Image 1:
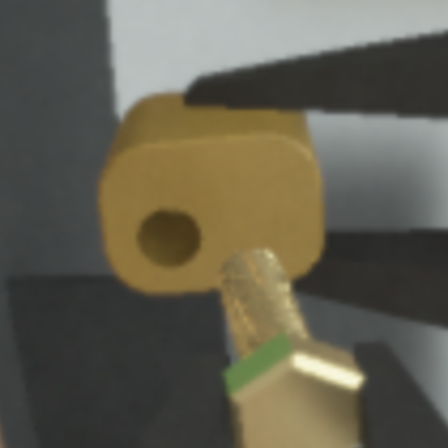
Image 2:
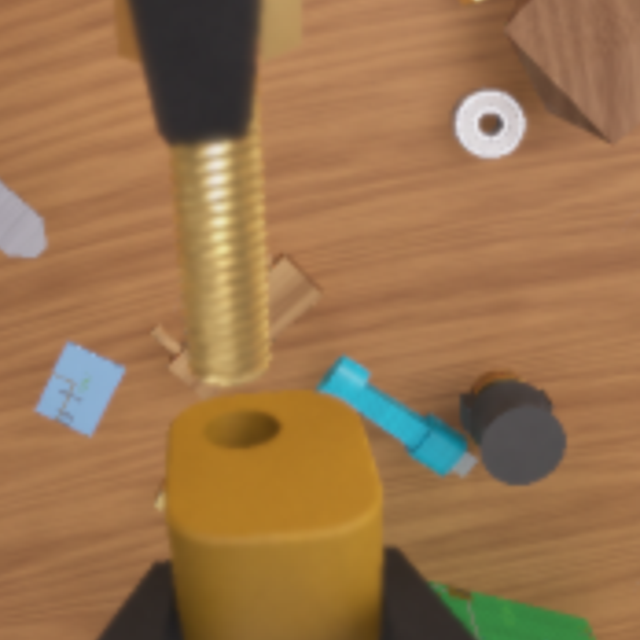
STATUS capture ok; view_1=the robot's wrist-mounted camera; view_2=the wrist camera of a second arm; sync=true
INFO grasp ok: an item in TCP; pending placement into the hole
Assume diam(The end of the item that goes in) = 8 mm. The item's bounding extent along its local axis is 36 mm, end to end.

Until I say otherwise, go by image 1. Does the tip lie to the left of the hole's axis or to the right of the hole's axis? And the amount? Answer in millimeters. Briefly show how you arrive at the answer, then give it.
Tip at (250, 276), hole at (169, 238)
Gap along the axis ≈ 13.0 mm
Pushed straight in, it lands at (248, 237)
Its miss has a component of 79.2 px to the right
Scale that way ≈ 7.47 px/mm
Offset = 79.2 / 7.47 = 10.6 mm
=> 10.6 mm right
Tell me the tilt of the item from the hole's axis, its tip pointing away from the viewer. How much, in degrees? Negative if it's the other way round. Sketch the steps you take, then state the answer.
Tip at (250, 276)
30 mm back along its center line: (290, 393)
If it were straight, that would be at (256, 400)
The difference has a component of 6.7 px toward the viewer
At about 8.68 px/mm, that's 6.7 / 8.68 = 0.8 mm
Its tail end leans asin(0.8 / 30) = 2° that way, so its tip points away from the viewer
=> +2
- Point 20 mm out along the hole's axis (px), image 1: (161, 302)
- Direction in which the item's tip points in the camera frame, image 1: [-0.19, -0.47, 0.86]
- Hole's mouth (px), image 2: (242, 428)
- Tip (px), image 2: (228, 365)
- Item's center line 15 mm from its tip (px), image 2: (219, 218)
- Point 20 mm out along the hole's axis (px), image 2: (229, 258)
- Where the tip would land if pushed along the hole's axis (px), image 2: (238, 480)
